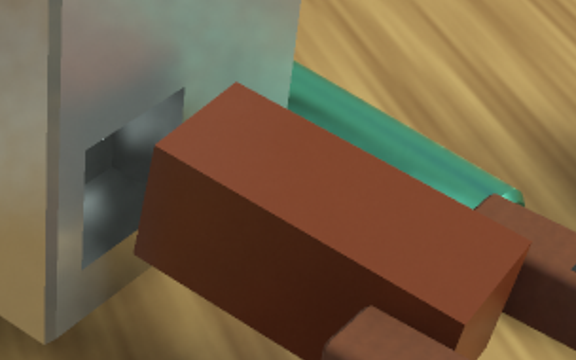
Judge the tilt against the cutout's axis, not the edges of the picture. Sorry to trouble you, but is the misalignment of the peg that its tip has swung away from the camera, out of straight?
No

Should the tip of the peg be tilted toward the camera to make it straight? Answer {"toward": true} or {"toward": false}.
{"toward": false}

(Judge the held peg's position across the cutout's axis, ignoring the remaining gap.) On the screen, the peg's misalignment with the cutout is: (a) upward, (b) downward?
(a) upward

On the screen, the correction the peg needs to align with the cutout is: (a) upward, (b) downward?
(b) downward

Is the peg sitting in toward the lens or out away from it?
out

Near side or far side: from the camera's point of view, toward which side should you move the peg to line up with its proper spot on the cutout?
Near side

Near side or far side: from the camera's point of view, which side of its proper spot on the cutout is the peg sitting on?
Far side

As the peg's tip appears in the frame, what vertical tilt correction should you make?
Tip tilted down

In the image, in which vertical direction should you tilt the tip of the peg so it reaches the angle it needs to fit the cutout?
Down

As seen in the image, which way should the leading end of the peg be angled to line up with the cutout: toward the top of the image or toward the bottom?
bottom
